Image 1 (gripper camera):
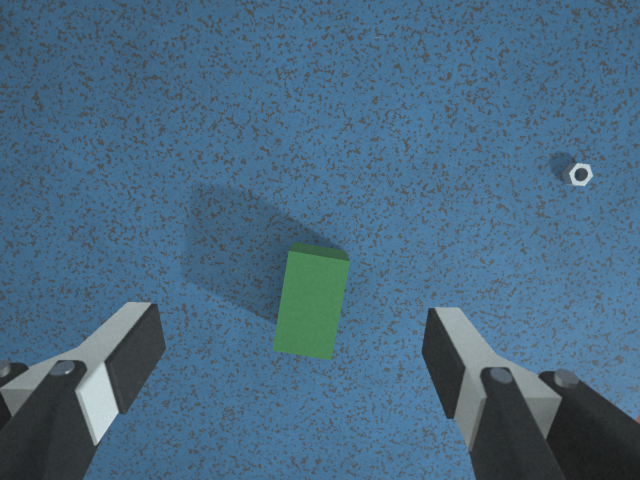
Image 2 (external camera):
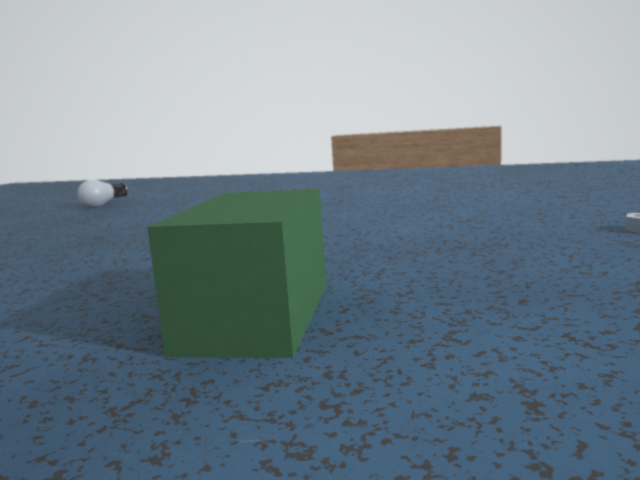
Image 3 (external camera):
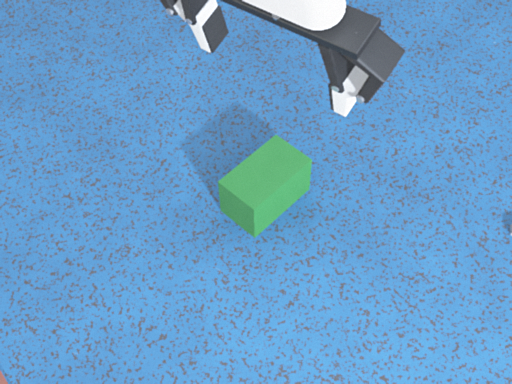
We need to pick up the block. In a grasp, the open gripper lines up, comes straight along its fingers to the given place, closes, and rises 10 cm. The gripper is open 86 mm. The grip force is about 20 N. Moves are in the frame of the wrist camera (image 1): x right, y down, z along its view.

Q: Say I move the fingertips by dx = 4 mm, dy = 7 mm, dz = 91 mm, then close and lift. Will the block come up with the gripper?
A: Yes
